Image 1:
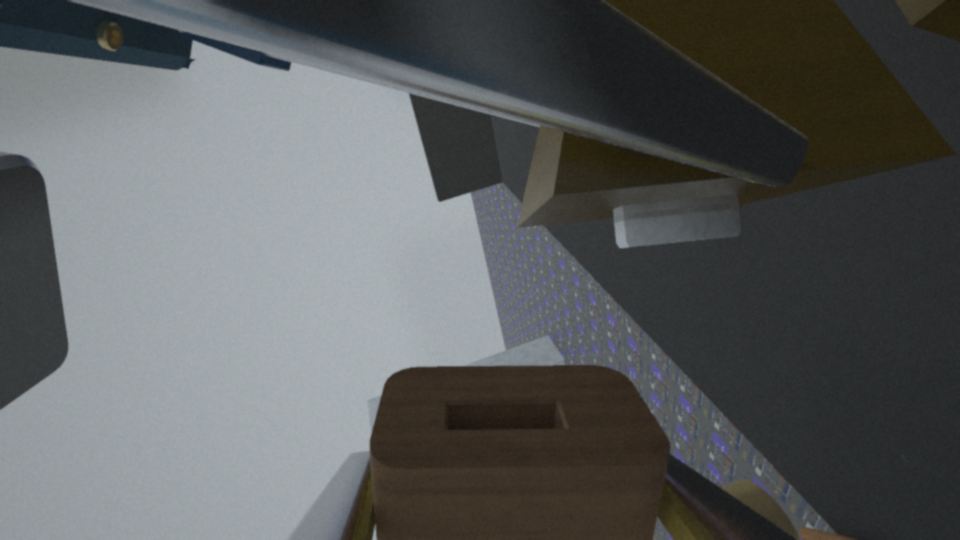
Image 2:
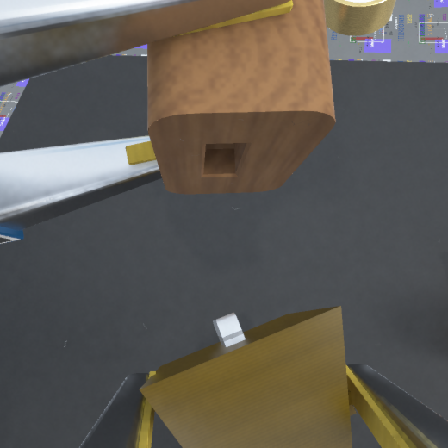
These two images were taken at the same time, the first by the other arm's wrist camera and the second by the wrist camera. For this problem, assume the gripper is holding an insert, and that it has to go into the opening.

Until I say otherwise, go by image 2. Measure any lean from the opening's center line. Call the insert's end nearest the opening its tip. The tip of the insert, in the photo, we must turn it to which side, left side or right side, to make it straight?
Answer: right

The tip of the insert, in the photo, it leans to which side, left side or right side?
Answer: left

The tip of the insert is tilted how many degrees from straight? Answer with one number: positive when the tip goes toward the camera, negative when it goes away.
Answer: -5°

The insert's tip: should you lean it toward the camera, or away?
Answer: toward

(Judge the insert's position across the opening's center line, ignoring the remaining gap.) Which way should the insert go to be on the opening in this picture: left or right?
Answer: right

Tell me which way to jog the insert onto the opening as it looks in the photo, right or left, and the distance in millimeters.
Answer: Right, 2 millimeters

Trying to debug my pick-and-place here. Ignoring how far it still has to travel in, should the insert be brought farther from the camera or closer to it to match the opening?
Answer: Closer

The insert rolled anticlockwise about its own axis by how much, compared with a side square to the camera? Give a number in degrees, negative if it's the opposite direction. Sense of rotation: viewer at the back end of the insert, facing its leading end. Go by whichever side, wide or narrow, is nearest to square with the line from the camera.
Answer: -4

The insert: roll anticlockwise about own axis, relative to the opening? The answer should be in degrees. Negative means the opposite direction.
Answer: -1

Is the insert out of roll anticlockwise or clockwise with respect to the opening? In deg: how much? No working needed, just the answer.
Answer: 1 deg clockwise
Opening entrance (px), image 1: [504, 413]
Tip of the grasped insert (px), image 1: [677, 242]
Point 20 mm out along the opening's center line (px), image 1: [508, 316]
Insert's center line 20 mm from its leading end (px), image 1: [665, 121]
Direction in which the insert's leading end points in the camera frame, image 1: [0.10, 0.99, 0.01]
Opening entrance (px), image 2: [222, 162]
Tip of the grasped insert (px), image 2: [222, 316]
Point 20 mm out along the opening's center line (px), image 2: [227, 259]
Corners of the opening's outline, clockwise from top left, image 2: [206, 145], [247, 144], [235, 176], [203, 176]
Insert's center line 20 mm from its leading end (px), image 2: [252, 394]
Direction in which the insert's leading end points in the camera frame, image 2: [-0.36, -0.90, 0.25]
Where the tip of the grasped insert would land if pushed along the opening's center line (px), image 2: [217, 193]
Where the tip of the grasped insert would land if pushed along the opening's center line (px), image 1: [648, 410]

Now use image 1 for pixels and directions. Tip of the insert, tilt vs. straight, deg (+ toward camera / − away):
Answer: 17°

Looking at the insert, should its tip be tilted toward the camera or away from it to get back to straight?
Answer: away

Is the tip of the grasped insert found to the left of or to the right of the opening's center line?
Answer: Right

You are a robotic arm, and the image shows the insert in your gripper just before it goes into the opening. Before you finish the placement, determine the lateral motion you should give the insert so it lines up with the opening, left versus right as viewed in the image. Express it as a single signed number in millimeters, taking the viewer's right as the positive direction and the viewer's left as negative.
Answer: -26 mm
